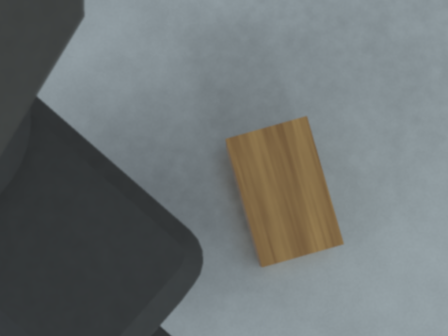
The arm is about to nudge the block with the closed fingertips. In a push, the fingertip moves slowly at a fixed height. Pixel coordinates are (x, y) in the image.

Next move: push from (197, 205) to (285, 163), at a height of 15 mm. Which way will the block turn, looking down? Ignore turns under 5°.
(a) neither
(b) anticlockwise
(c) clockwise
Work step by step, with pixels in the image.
In the image, it goes mostly right.
The center of mass is at (282, 194).
The push's line passes above the center of mass.
Pushing right, above the center of mass, turns it clockwise.
Answer: c
